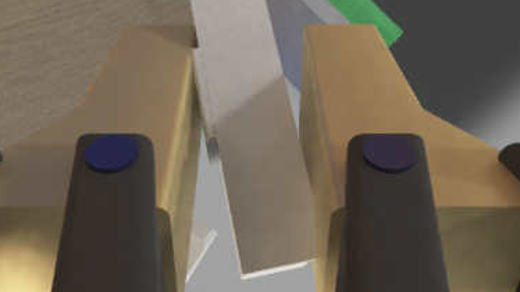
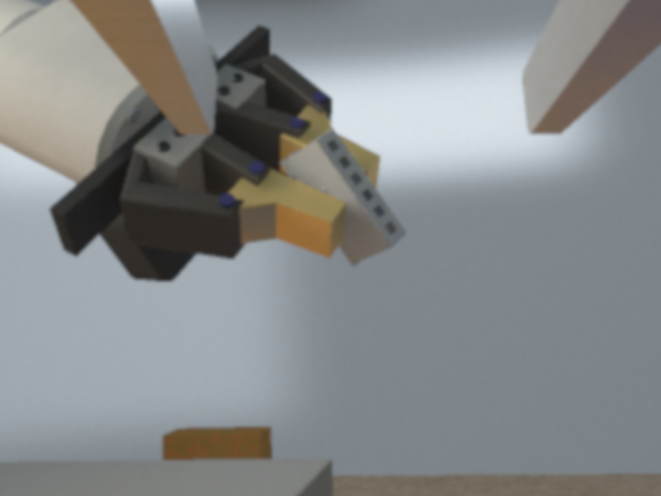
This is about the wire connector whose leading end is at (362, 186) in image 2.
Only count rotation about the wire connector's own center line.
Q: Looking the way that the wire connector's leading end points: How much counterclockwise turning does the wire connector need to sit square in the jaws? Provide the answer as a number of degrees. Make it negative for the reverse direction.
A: -12

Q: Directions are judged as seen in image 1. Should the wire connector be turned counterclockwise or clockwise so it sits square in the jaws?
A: clockwise

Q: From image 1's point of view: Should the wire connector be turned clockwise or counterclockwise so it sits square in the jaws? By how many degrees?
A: clockwise, 12 degrees

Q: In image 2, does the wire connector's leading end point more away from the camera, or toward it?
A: toward

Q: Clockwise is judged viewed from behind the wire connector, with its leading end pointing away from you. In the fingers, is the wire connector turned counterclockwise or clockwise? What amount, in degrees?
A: counterclockwise, 12 degrees
